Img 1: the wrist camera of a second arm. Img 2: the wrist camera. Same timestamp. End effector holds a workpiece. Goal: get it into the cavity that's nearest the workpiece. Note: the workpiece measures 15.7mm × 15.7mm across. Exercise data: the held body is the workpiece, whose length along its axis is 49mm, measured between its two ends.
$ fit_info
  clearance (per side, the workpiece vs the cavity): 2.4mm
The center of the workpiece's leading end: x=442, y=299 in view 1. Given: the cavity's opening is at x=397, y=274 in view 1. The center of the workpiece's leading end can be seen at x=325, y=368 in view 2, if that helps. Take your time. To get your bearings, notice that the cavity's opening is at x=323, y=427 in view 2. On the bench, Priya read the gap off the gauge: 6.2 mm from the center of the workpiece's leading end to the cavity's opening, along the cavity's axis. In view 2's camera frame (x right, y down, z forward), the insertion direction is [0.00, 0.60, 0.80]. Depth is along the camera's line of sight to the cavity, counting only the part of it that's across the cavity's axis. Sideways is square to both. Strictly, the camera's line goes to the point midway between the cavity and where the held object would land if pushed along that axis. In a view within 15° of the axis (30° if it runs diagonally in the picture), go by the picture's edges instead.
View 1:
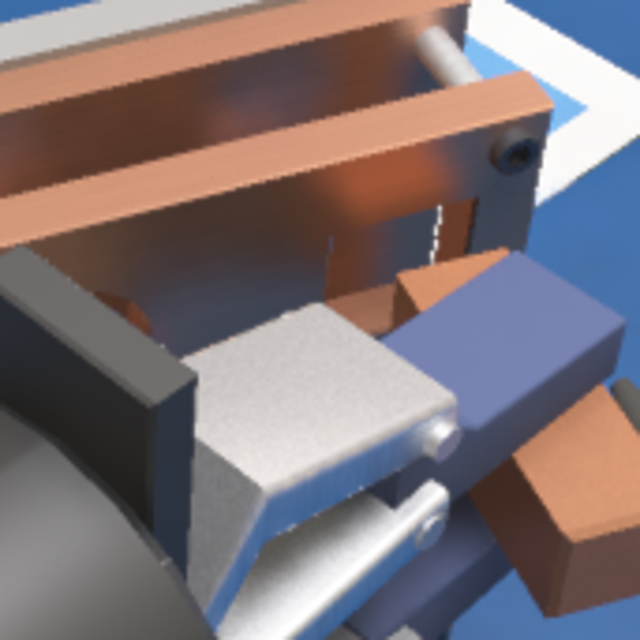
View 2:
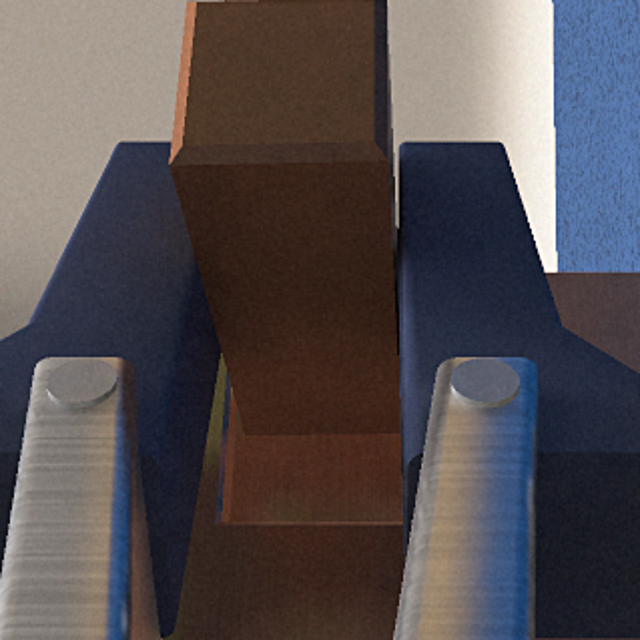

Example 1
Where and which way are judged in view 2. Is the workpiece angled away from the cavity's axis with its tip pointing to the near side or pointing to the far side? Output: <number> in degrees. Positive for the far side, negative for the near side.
2.0

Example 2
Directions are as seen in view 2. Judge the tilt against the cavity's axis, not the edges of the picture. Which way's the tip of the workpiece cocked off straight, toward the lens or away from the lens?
Away

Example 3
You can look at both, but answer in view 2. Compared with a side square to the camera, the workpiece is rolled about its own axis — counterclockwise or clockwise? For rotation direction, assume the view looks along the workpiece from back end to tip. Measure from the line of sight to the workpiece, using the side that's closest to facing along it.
Clockwise

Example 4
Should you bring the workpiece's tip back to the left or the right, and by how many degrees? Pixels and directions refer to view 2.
The left, 2.2°

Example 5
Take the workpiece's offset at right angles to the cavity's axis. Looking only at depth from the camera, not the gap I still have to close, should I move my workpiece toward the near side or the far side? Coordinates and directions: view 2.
Toward the near side.

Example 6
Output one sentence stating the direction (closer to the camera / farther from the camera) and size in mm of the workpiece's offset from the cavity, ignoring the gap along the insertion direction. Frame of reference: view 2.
The workpiece is 3.6 mm farther from the camera.
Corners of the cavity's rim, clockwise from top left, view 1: x=334, y=237, x=475, y=200, x=456, y=310, x=322, y=346
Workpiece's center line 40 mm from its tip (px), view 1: x=581, y=512
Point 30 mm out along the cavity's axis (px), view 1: x=501, y=430
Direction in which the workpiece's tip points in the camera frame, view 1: [-0.29, -0.66, 0.69]
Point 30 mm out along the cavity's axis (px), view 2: x=313, y=274
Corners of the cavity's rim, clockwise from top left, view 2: x=233, y=343, x=418, y=343, x=422, y=519, x=220, y=519
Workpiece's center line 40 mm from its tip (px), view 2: x=292, y=141
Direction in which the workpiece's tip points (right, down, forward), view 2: [0.04, 0.57, 0.82]
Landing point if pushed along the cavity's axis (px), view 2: x=327, y=396
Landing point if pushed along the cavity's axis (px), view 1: x=421, y=269

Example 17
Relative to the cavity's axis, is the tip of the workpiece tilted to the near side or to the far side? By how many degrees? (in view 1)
Far side, 2.8 degrees

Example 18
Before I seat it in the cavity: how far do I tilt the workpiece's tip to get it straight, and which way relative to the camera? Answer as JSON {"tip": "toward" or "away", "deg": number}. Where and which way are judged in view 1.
{"tip": "toward", "deg": 2.8}

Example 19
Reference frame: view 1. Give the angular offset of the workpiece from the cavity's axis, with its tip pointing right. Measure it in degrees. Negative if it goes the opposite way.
0.9

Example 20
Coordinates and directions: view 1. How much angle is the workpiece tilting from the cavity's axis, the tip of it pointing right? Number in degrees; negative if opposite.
0.9
